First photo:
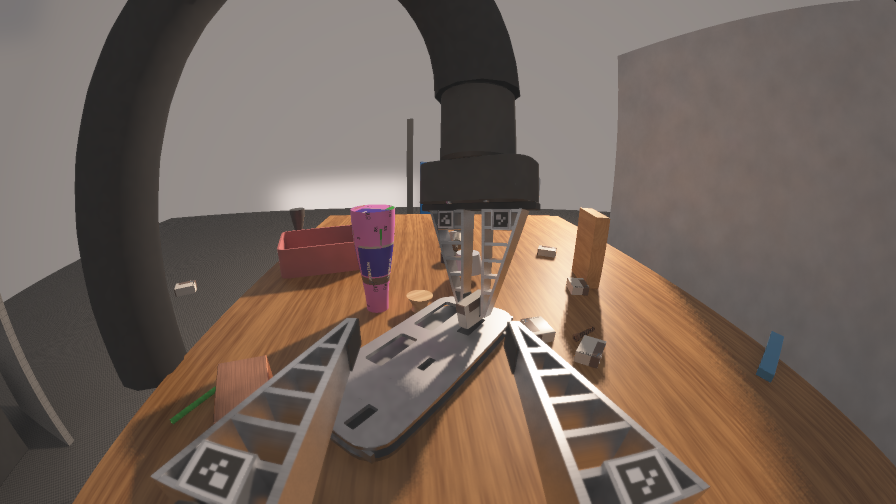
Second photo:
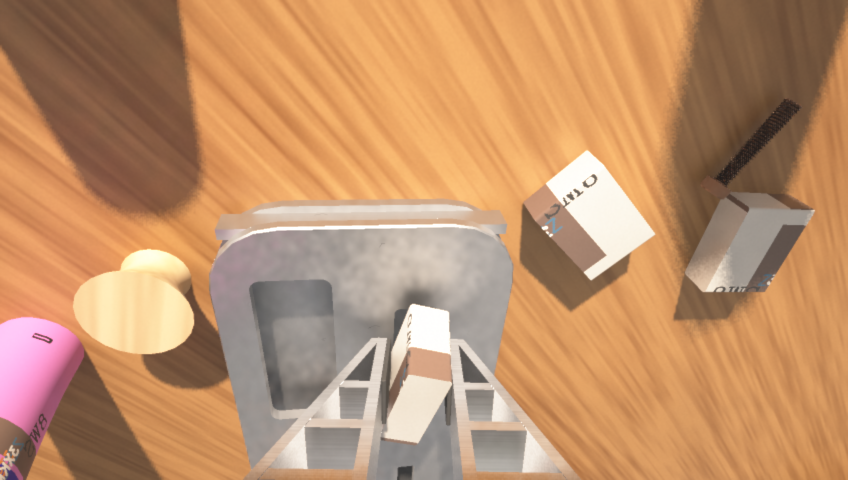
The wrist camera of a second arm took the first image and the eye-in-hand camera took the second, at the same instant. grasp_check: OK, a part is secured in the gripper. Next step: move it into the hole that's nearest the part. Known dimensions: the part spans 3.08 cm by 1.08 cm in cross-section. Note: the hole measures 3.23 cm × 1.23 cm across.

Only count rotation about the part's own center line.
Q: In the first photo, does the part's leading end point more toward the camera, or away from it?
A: Away

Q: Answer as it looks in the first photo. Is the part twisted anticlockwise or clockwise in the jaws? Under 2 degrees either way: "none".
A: Clockwise
